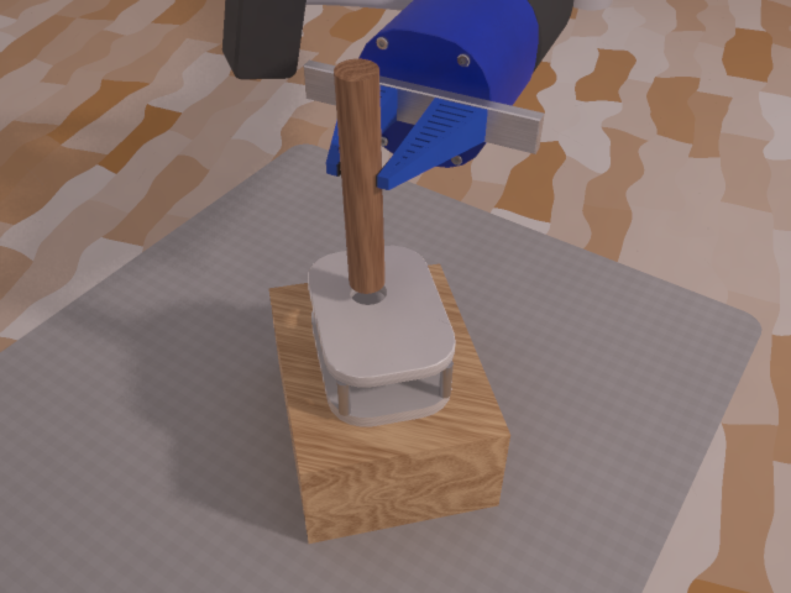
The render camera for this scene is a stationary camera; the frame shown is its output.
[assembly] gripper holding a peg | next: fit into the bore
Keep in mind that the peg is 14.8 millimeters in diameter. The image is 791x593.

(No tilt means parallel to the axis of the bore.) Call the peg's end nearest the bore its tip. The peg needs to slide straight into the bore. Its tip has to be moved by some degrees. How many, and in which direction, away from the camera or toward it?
2 degrees, toward the camera.

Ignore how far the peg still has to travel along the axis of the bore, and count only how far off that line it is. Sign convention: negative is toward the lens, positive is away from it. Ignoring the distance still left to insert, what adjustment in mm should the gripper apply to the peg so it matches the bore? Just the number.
3

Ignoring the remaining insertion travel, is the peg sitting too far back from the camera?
No.

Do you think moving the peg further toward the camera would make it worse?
Yes
